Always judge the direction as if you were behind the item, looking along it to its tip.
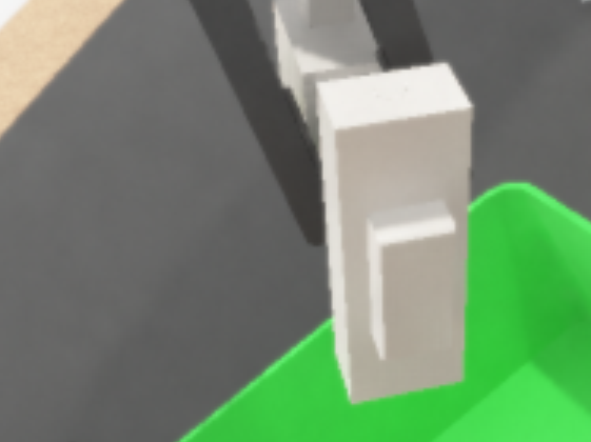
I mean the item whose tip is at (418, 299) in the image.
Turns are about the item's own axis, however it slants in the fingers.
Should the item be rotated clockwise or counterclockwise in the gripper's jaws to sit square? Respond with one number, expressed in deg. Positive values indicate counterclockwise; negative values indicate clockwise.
-16
